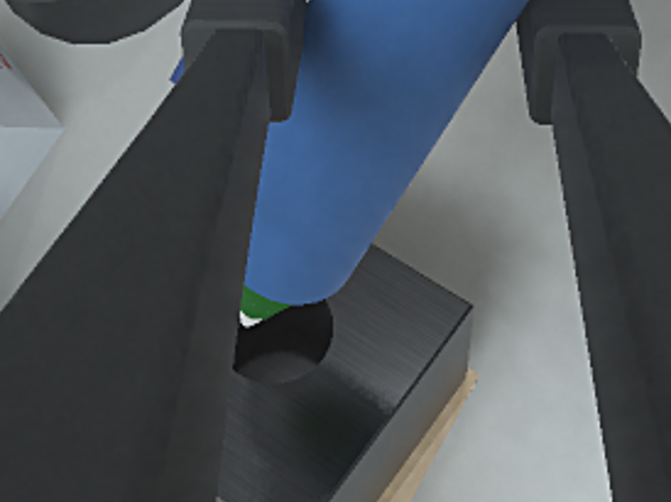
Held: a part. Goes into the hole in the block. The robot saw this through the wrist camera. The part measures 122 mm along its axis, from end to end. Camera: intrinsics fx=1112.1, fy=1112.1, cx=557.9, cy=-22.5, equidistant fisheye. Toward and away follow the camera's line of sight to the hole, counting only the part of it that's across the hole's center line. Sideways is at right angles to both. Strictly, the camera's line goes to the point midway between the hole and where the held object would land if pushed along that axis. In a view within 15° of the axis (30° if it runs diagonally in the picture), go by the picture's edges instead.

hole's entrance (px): (273,327)
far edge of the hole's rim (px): (257,275)
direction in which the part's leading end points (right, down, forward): [-0.42, 0.64, 0.64]
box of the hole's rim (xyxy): [213, 273, 333, 383]
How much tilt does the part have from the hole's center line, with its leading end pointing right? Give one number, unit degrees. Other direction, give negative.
-18
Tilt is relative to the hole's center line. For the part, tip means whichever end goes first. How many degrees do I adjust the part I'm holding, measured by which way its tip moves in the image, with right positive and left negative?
18°
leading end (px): (247,320)
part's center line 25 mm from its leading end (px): (284,247)
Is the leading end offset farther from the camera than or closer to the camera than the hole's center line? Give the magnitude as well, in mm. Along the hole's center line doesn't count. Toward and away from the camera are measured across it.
4.7 mm closer
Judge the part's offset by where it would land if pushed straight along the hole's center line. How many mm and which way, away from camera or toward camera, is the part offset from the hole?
4.7 mm toward the camera.
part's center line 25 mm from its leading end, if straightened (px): (223,244)
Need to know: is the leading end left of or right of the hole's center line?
left
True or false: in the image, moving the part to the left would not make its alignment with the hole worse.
False
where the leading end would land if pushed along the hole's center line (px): (259,358)
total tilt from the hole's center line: 19°
